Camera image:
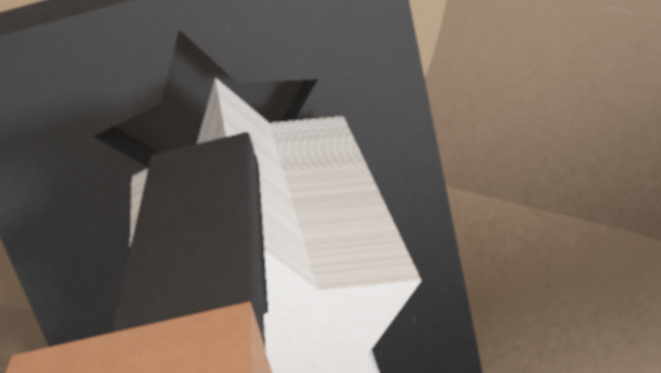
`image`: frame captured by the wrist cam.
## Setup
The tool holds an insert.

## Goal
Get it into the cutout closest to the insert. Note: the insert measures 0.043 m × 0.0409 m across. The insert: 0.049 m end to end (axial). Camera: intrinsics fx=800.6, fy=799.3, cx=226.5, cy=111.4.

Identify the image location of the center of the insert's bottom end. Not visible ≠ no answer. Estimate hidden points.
[245, 175]
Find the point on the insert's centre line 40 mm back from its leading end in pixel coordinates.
[274, 311]
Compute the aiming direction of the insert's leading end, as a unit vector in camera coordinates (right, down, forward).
[-0.09, -0.46, 0.88]
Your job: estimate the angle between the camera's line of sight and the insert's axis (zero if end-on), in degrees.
33°
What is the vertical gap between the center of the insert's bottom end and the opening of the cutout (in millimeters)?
7.5 mm
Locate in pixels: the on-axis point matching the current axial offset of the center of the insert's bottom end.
[213, 157]
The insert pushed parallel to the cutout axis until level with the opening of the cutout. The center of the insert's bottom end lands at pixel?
[245, 159]
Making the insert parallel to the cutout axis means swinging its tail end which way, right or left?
Left
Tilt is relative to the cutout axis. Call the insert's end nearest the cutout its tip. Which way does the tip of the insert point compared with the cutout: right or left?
Left
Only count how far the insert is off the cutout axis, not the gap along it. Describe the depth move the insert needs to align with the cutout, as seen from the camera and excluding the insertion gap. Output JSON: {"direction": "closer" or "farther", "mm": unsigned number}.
{"direction": "closer", "mm": 3.9}
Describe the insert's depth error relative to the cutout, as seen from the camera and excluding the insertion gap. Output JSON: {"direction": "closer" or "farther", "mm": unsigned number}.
{"direction": "farther", "mm": 3.9}
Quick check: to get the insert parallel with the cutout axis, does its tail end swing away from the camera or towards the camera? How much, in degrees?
Towards, 5°
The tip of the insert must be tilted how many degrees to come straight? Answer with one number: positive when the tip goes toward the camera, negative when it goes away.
-5°
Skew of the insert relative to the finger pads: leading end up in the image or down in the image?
Up
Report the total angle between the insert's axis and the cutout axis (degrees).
8°
